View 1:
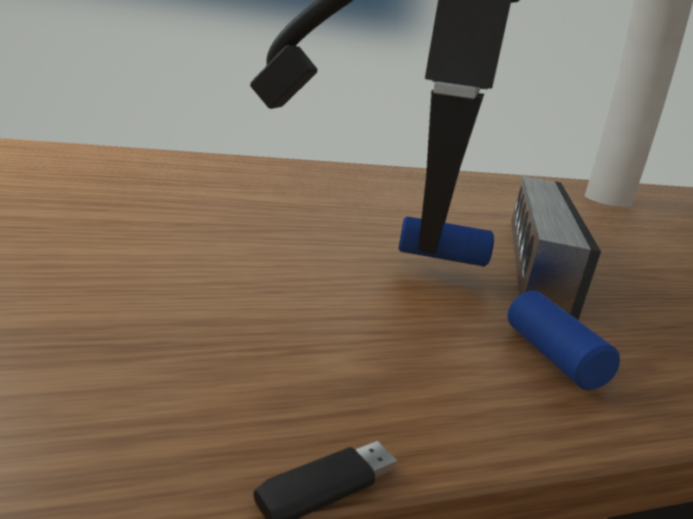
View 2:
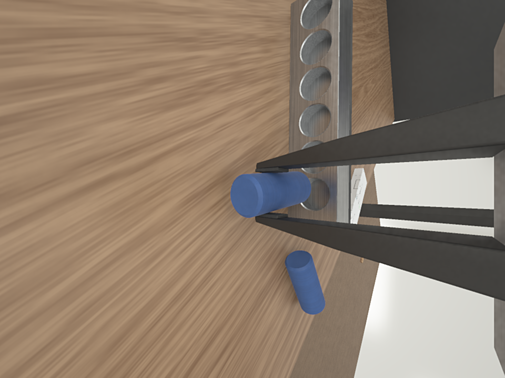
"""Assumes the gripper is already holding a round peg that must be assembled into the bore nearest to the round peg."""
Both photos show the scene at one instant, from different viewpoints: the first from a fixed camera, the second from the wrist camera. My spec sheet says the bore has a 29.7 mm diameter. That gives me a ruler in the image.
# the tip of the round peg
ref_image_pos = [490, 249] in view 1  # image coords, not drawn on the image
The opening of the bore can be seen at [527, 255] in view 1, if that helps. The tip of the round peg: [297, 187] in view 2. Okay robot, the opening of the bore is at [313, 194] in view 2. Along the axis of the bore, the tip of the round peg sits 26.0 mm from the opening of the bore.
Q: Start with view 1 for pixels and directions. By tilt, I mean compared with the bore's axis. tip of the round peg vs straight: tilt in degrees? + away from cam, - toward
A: +6°
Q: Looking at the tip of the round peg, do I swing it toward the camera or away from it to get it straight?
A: Toward
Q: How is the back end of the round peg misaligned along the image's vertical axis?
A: Tilted down
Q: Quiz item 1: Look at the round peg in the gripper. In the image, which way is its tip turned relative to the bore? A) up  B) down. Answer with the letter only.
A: A
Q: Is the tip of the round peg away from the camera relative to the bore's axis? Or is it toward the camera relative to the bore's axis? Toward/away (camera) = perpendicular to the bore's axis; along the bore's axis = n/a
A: Away
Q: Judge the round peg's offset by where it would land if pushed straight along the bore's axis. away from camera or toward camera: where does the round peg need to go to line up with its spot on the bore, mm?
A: toward camera, 6.2 mm
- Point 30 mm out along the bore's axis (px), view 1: [485, 247]
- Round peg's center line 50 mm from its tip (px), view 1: [422, 237]
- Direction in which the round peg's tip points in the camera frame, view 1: [0.98, 0.18, -0.09]
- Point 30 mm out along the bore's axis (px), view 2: [297, 194]
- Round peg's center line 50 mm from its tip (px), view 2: [260, 193]
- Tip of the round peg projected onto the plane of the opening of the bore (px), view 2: [310, 188]
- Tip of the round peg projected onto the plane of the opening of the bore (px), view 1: [526, 256]
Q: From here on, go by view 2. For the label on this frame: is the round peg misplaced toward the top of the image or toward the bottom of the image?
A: Top
